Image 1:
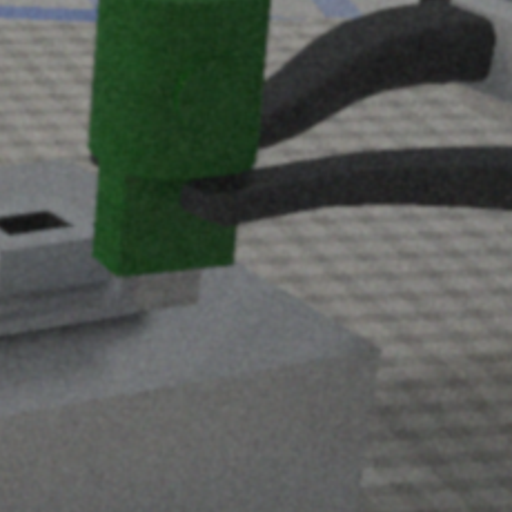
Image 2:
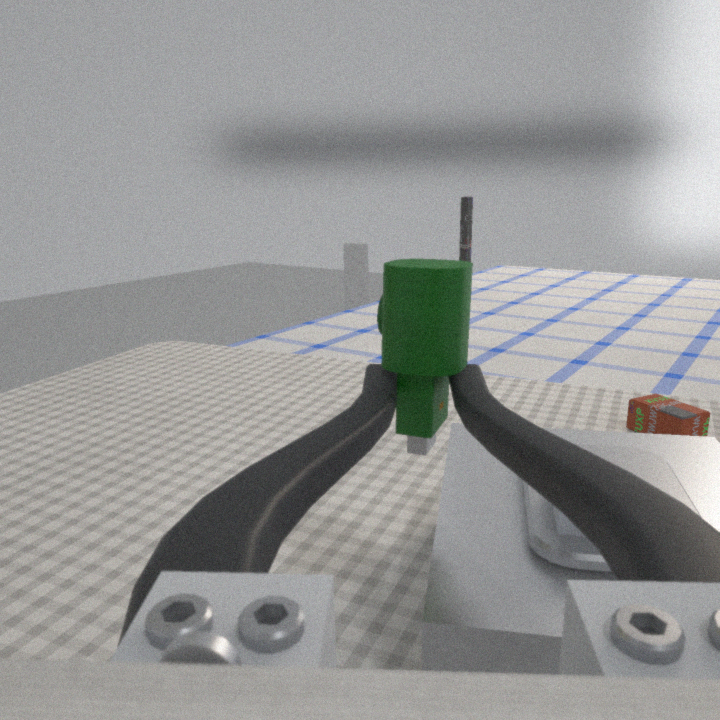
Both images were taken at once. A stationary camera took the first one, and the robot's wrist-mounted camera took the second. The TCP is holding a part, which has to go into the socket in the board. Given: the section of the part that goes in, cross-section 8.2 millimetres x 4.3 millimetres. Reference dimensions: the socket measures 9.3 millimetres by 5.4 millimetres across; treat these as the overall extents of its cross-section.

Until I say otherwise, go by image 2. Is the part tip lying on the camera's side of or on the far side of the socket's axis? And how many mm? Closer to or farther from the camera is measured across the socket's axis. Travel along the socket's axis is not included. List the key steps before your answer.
Image 2: tip at (421, 448), socket at (591, 486)
Image 1: tip at (159, 301), socket at (29, 222)
Let g be the gap along the axis, d the offset away from image 2's camera, and s the offset to the right in image 2
s ≈ -35.1 mm
In image 2 it looks 2.9 mm out along the axis: 0.9 g + 0.42 d + 0.06 s = 2.9
In image 1 it looks 16.3 mm across the axis (right is positive): -0.84 d - 0.54 s = 16.3
Solving: g = 4.1 mm, d = 3.2 mm
So: Far side, 3.2 mm

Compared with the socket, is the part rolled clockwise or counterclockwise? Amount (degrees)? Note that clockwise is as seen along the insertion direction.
Clockwise, 10°

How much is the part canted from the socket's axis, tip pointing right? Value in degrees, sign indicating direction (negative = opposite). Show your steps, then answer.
Tip at (421, 448)
30 mm back along its center line: (426, 311)
If it were straight, that would be at (423, 312)
The difference has a component of 2.9 px right
At about 4.84 px/mm, that's 2.9 / 4.84 = 0.6 mm
Its top leans asin(0.6 / 30) = 1° that way, so its tip points left
So: -1

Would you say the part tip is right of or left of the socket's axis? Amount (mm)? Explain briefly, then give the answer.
Tip at (421, 448), socket at (591, 486)
Gap along the axis ≈ 3.9 mm
Pushed straight in, it lands at (421, 464)
Its miss has a component of 171.1 px left
Scale that way ≈ 4.87 px/mm
Offset = 171.1 / 4.87 = 35.1 mm
So: Left, 35.1 mm

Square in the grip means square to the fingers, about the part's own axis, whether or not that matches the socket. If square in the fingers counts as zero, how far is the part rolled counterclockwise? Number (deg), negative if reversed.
-17

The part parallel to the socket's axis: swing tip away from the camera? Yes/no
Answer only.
Yes
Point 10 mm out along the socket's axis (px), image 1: (37, 150)
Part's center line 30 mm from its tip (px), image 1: (179, 62)
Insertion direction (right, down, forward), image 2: [0.01, 0.96, 0.27]
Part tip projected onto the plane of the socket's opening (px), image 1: (155, 331)

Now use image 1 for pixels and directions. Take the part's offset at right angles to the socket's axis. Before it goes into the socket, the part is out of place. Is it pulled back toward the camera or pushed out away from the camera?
Pulled back

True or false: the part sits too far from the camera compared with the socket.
False
